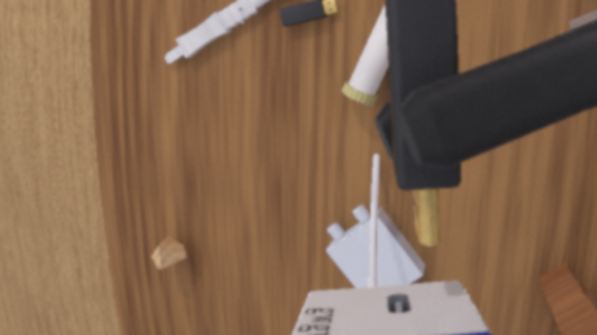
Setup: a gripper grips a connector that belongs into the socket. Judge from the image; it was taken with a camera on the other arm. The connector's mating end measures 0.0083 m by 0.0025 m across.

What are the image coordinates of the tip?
[427, 233]

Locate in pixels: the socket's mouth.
[398, 303]

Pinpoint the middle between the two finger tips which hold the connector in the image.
[394, 138]

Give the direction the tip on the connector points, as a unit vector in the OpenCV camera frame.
[0.06, 0.95, 0.31]

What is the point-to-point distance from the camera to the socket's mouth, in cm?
7.2 cm

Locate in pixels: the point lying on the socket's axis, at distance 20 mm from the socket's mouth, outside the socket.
[386, 138]

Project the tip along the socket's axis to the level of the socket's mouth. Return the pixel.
[431, 301]

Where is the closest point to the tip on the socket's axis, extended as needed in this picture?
[393, 235]

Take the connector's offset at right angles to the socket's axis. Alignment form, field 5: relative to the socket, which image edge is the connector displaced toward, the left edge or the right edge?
Right edge

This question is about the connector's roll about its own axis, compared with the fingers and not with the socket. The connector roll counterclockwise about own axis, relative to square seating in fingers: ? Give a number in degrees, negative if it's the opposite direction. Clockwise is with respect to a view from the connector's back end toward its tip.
-7

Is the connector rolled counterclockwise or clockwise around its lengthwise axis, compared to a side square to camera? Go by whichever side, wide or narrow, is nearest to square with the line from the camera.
counterclockwise

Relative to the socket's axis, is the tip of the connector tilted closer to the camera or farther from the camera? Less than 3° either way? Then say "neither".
farther

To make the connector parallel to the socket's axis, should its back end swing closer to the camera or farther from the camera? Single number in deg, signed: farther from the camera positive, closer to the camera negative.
+12

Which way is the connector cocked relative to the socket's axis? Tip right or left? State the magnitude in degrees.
left, 2°

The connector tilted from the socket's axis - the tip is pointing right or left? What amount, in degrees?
left, 2°
